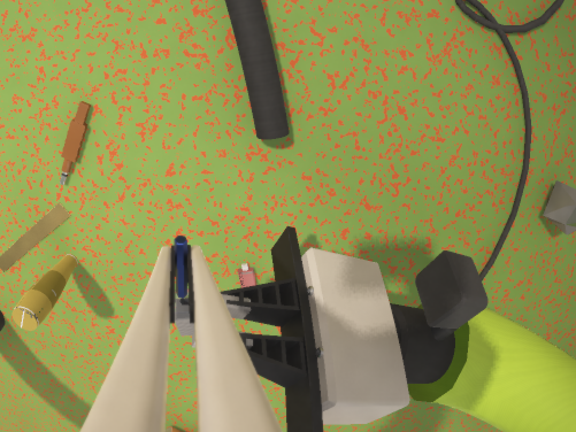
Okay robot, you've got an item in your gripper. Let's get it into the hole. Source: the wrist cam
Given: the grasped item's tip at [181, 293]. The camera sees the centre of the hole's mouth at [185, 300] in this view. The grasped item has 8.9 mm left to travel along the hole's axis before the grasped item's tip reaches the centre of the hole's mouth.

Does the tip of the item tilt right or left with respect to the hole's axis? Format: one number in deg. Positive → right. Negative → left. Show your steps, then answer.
Tip at [181, 293]
30 mm back along its center line: [180, 247]
If it were straight, that would be at [165, 250]
The difference has a component of 15.3 px right
At about 2.83 px/mm, that's 15.3 / 2.83 = 5.4 mm
Its rear end leans asin(5.4 / 30) = 10° that way, so its tip points left
=> -10

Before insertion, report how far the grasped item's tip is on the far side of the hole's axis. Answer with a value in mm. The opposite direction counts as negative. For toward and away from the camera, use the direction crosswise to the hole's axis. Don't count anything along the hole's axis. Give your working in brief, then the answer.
Tip at [181, 293], hole at [185, 300]
Gap along the axis ≈ 8.9 mm
Pushed straight in, it lands at [185, 304]
Its miss has a component of 3.9 px to the near side
Scale that way ≈ 1.95 px/mm
Offset = 3.9 / 1.95 = 2.0 mm
=> -2.0

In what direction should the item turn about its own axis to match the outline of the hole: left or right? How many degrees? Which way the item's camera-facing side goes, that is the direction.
Can't tell exactly from this view: probably between 15° left and 15° right. A closer look or another angle would help.
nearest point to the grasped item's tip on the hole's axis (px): [181, 289]
